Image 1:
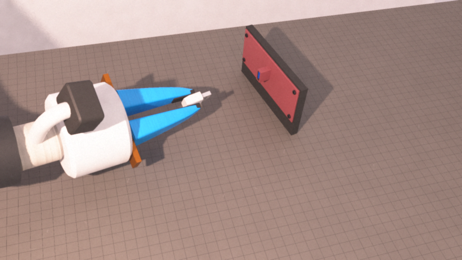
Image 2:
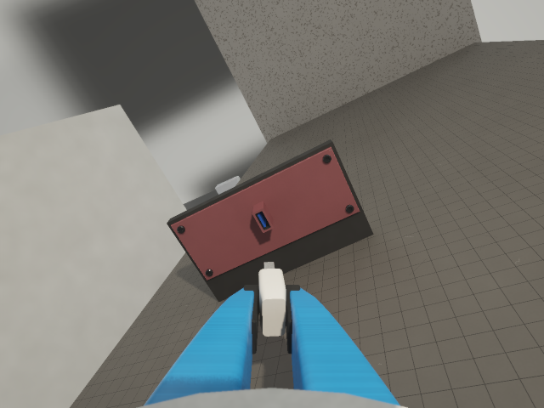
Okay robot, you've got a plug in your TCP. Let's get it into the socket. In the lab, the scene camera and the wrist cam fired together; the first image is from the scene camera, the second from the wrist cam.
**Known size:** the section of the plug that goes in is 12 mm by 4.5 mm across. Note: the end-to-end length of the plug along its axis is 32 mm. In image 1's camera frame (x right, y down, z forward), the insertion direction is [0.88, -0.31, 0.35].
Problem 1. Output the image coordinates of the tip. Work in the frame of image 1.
(209, 94)

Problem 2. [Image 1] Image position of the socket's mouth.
(258, 75)

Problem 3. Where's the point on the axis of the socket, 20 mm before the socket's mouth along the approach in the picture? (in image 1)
(243, 80)

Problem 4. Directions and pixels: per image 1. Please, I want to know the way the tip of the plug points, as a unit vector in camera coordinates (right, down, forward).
[0.85, -0.36, 0.39]

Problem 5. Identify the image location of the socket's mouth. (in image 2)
(263, 220)

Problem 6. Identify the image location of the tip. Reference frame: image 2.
(268, 273)

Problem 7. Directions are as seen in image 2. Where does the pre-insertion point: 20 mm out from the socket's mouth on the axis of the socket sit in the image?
(262, 234)

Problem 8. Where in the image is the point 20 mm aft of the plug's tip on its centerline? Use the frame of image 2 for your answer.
(271, 299)

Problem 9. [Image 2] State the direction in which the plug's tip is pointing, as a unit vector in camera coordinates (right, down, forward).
[-0.07, -0.31, 0.95]

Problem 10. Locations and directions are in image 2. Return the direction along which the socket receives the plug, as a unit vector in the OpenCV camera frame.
[0.00, -0.34, 0.94]

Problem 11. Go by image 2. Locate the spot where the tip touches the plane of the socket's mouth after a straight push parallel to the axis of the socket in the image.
(269, 218)

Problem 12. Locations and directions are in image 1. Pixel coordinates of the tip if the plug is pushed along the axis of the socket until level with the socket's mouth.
(260, 78)

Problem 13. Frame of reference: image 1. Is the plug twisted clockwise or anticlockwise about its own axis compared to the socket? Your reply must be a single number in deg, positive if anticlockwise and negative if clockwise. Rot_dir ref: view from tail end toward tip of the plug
-27

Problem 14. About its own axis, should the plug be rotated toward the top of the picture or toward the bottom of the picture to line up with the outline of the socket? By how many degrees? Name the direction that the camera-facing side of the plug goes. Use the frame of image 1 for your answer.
27° up

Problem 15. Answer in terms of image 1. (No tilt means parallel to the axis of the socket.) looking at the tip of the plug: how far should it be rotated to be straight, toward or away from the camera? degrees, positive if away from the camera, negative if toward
-3°

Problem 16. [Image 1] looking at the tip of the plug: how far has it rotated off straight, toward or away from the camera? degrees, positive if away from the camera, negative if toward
+3°

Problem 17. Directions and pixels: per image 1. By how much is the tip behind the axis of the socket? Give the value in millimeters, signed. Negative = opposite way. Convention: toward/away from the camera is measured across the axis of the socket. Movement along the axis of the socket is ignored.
-3.1

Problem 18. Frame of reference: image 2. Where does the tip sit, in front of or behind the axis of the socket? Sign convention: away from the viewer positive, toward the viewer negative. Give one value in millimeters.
-2.1
